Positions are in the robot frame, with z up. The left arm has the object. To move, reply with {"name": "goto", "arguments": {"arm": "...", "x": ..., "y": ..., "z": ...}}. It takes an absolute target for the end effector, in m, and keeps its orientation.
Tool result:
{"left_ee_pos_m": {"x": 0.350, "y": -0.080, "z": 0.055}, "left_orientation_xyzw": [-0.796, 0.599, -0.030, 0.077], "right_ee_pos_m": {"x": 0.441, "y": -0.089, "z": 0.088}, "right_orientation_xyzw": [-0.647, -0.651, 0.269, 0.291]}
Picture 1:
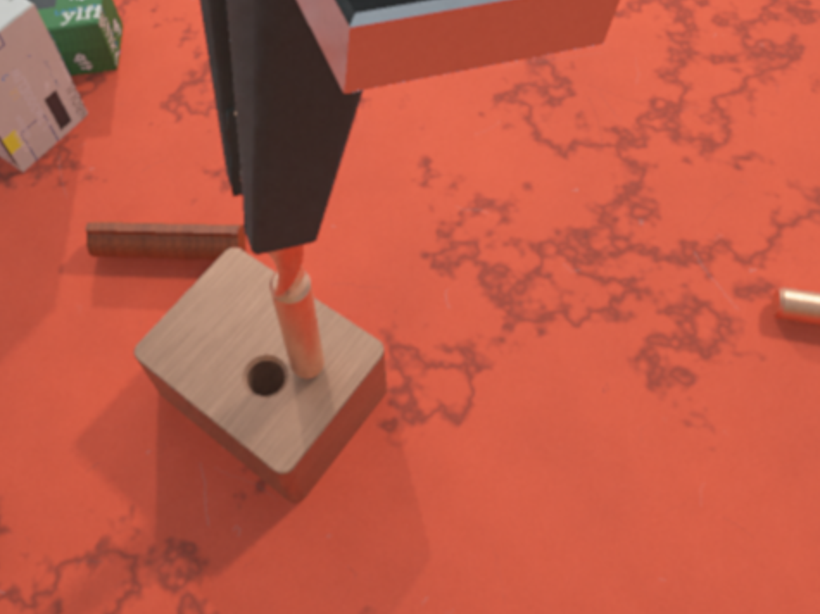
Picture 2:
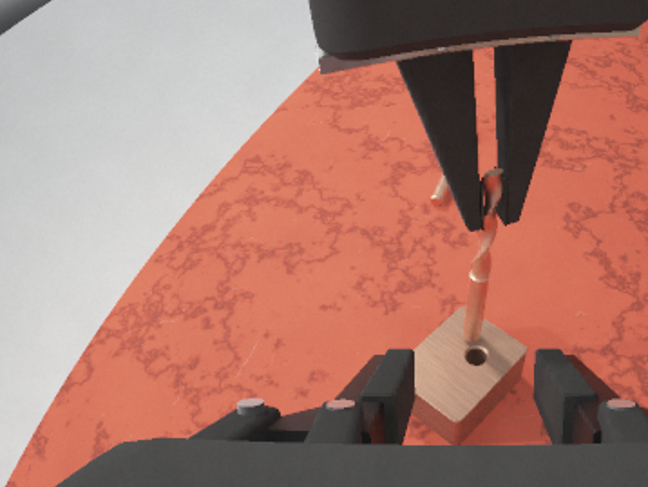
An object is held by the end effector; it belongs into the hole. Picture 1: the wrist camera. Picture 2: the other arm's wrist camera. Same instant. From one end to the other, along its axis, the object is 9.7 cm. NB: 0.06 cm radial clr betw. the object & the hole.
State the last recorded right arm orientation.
[-0.647, -0.651, 0.269, 0.291]
